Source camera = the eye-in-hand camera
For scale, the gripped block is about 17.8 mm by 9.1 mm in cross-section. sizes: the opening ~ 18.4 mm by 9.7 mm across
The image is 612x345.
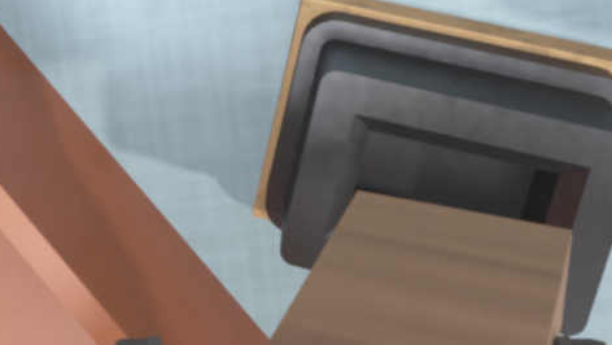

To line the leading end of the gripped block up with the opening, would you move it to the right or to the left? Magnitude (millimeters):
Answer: 0.6 mm right

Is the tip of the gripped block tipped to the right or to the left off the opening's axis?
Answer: Right

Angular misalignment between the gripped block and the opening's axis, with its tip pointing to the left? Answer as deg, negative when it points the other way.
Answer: -15

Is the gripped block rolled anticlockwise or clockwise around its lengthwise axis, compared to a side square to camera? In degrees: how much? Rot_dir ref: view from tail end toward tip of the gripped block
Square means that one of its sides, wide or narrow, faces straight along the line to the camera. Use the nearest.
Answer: 13 degrees anticlockwise

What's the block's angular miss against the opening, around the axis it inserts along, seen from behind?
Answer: 10 degrees counterclockwise

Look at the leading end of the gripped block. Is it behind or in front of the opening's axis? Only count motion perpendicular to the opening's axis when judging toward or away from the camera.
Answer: In front

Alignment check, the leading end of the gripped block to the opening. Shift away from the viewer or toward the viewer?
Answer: Away

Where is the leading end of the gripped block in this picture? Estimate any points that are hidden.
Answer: (458, 251)

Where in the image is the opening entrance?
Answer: (452, 203)

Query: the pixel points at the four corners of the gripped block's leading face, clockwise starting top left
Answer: (369, 197), (560, 233), (552, 308), (365, 268)

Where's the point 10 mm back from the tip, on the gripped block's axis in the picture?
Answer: (437, 305)

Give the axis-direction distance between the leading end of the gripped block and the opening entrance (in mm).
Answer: 13.9

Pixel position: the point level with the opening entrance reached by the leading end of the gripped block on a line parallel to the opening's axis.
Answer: (443, 192)
